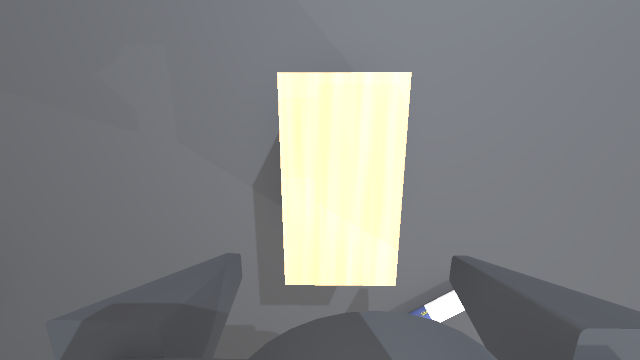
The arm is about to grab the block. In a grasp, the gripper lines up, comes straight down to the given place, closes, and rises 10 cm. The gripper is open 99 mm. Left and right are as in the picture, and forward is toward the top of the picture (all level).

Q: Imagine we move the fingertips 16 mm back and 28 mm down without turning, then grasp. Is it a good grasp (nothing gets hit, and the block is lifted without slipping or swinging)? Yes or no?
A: Yes
